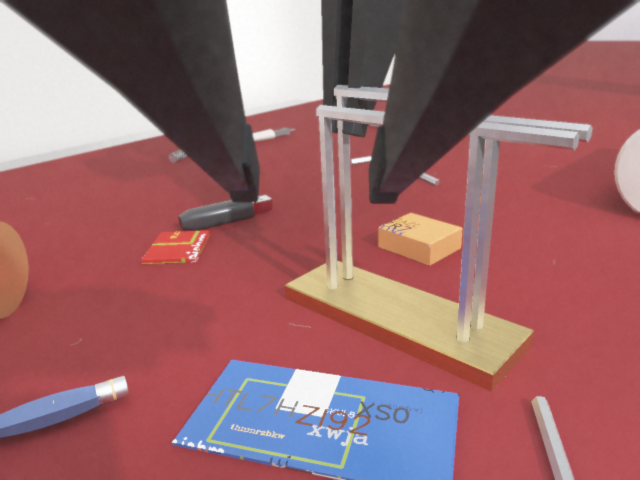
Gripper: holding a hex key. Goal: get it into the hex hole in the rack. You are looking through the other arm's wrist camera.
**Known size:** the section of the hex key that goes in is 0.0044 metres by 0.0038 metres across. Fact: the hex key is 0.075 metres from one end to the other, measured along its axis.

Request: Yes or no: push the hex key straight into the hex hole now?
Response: Yes. It's lined up and straight, so slide it straight in.
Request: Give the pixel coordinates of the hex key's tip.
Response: (348, 277)
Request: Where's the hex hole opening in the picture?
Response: (348, 277)
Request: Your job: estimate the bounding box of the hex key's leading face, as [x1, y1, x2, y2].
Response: [343, 274, 353, 279]
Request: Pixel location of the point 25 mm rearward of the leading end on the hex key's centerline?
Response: (346, 219)
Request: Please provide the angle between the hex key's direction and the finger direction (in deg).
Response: 18
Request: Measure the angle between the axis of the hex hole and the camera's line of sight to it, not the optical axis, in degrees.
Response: 62
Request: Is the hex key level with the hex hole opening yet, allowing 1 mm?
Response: Yes
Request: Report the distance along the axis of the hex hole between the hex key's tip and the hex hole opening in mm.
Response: 0.2 mm
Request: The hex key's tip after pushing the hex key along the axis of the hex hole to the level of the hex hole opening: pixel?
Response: (348, 277)
